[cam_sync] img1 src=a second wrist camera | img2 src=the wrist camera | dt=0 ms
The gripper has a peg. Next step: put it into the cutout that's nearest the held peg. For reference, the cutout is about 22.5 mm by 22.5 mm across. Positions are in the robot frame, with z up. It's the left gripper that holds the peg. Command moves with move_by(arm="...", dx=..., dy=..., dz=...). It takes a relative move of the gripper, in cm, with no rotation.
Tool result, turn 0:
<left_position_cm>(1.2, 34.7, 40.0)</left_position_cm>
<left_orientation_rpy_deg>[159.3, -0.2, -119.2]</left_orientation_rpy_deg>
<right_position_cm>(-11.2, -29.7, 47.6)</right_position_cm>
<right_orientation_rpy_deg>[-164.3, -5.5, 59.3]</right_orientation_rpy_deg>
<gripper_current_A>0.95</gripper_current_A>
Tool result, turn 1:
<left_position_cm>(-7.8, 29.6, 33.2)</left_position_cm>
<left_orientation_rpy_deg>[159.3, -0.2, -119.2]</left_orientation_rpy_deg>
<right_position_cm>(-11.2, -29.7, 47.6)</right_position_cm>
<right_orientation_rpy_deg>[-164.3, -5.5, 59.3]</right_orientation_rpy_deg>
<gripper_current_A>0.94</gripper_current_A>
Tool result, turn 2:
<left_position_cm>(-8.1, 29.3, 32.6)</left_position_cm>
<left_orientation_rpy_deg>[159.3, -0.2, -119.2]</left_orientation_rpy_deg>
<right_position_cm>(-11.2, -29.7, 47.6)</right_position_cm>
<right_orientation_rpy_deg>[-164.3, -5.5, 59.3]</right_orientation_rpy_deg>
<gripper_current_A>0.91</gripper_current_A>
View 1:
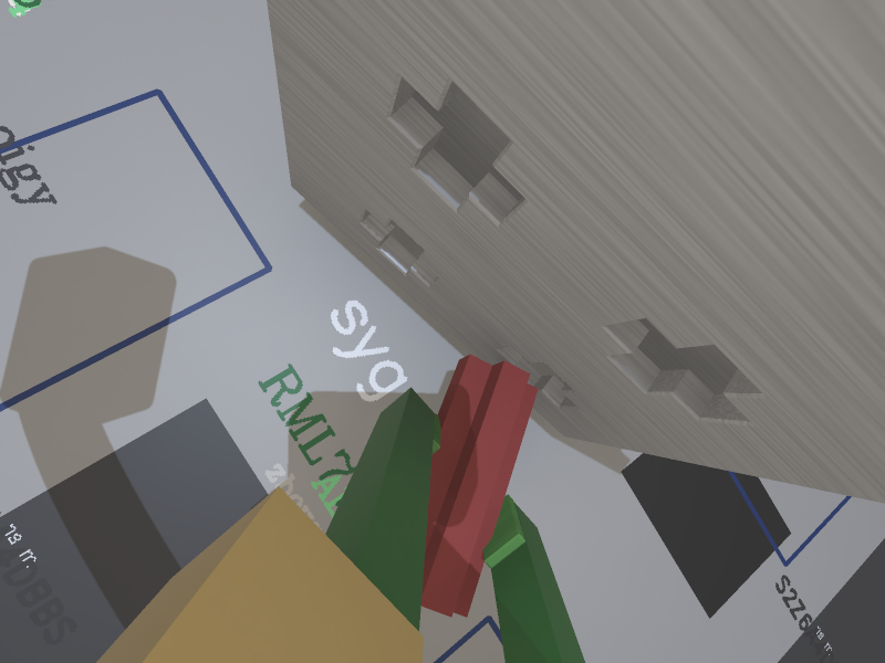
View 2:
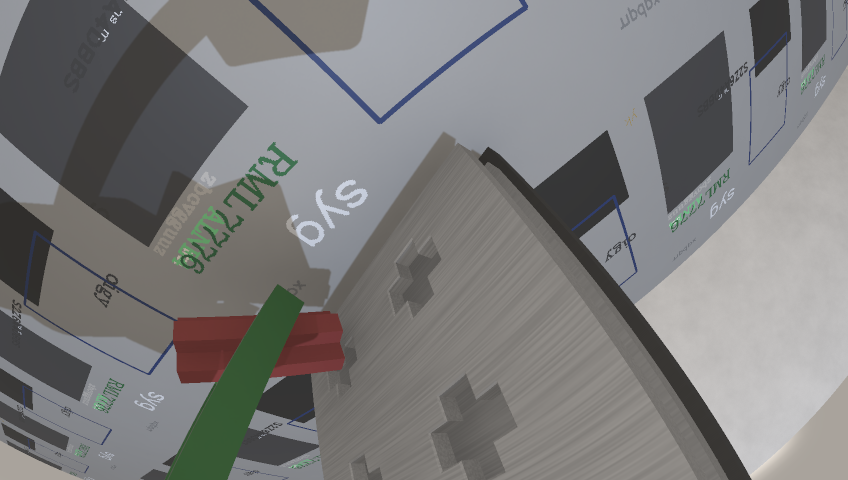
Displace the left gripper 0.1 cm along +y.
move_by(arm="left", dx=0.0, dy=0.1, dz=0.0)
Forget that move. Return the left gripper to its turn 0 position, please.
move_by(arm="left", dx=9.3, dy=5.4, dz=7.4)
